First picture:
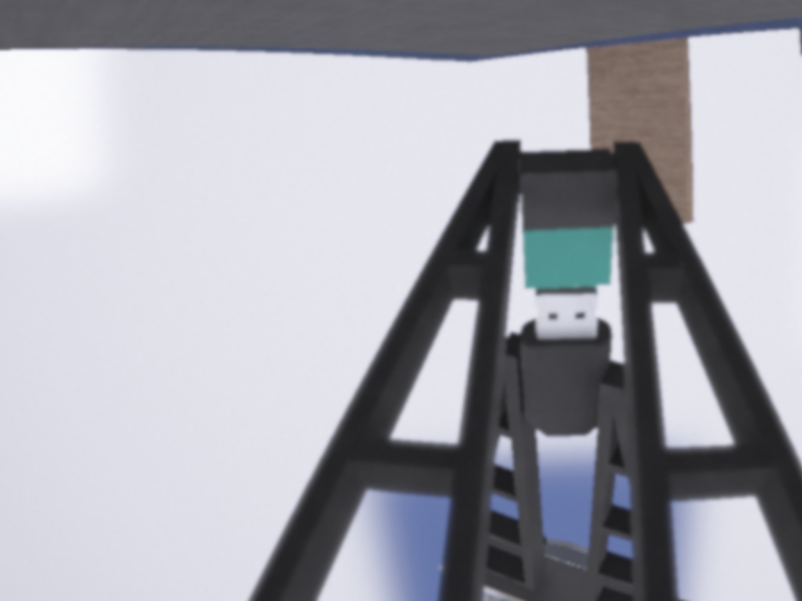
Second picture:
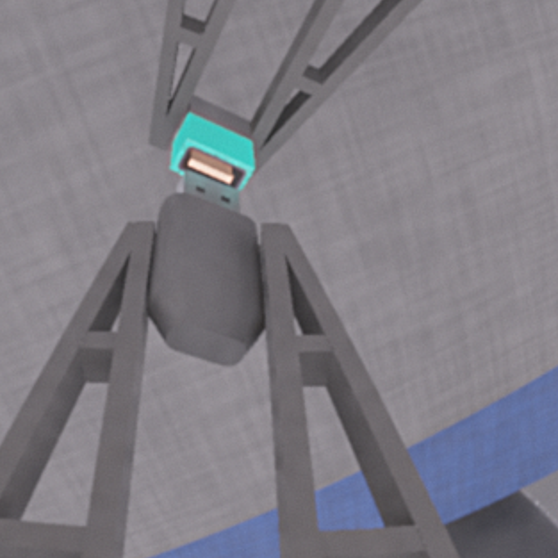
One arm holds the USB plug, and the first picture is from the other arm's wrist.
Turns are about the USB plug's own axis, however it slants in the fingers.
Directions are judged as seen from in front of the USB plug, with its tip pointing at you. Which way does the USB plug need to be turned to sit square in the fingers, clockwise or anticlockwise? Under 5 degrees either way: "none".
clockwise

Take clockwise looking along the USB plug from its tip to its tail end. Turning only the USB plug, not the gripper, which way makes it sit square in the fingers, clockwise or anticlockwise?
clockwise

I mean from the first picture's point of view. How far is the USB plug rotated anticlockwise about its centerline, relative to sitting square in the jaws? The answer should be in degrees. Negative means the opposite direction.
24.0

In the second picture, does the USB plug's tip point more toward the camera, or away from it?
away
